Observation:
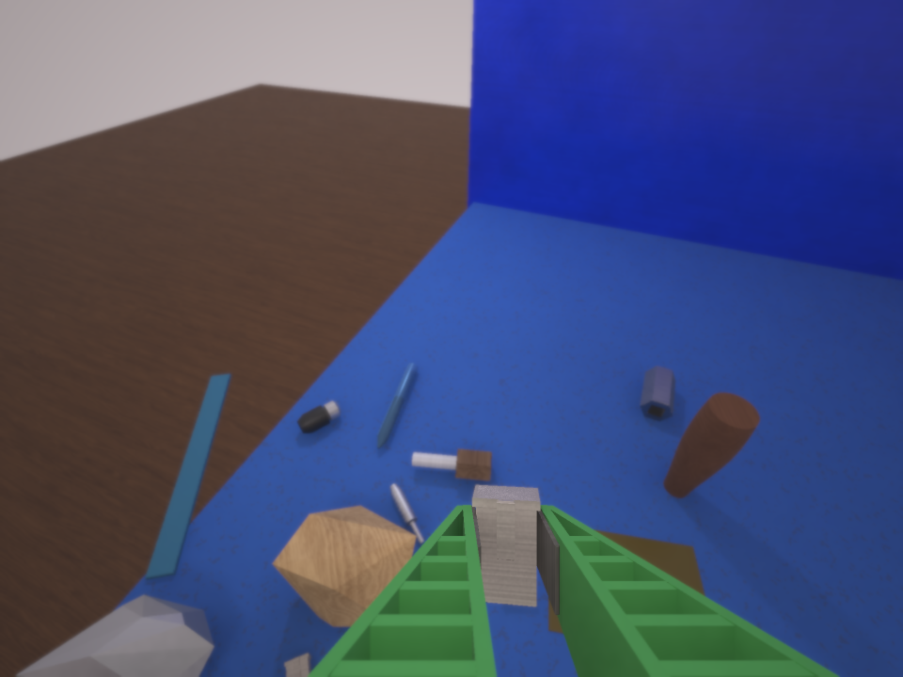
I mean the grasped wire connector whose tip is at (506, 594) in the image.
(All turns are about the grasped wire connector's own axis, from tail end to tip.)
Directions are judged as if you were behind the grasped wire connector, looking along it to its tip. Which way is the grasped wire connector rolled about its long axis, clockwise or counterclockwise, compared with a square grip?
clockwise
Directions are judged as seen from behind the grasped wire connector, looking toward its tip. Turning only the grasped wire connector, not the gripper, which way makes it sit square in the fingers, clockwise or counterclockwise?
counterclockwise
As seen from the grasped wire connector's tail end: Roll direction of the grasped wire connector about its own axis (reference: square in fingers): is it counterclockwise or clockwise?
clockwise
